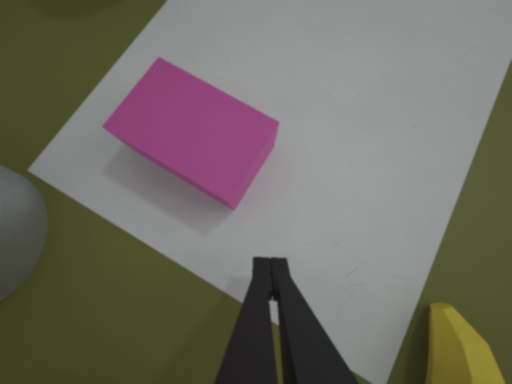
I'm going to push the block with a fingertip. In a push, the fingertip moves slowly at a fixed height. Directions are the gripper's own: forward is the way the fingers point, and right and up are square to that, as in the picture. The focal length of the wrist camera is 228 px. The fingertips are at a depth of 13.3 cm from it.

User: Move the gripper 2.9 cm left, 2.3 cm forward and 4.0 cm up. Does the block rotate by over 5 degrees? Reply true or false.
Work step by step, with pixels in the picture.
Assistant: The push goes from (269, 261) to (225, 183).
In the picture, it goes mostly up.
The center of mass is at (198, 138). Projected to the push's height, it's at (195, 132).
The push's line passes through the center of mass.
Pushing up, through the center of mass, slides it with almost no turn.
Answer: false

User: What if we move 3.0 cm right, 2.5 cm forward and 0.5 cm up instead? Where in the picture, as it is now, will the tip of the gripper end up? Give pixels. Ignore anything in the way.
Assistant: (312, 235)

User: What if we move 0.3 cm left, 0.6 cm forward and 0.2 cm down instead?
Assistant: (264, 257)
